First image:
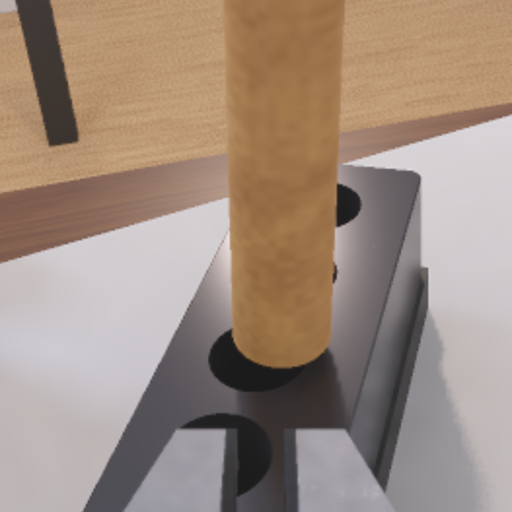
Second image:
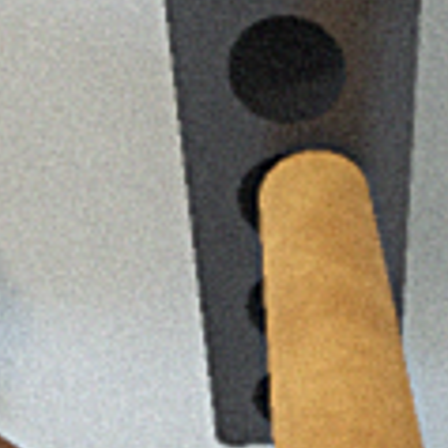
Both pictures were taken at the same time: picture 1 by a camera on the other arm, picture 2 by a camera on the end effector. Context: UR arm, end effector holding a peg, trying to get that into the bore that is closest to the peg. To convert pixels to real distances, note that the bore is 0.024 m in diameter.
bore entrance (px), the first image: [258, 355]
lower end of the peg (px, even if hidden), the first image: [281, 338]
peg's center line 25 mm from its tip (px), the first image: [282, 257]
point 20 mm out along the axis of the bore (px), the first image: [250, 291]
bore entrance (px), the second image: [291, 200]
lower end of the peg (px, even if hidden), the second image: [314, 193]
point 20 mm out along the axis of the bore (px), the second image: [289, 254]
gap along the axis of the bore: 3 mm
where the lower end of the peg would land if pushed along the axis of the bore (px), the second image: [314, 186]
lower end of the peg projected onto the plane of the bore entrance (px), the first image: [282, 347]

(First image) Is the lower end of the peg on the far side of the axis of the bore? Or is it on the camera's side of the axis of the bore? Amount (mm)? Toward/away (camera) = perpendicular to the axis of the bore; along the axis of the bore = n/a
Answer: 2 mm to the far side

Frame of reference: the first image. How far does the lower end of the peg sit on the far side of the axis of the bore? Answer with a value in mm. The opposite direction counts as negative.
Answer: 2

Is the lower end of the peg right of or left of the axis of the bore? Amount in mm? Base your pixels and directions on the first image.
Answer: 6 mm right

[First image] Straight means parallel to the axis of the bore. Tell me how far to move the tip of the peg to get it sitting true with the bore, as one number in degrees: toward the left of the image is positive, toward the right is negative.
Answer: -4°

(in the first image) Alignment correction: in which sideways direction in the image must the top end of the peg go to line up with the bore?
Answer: Left
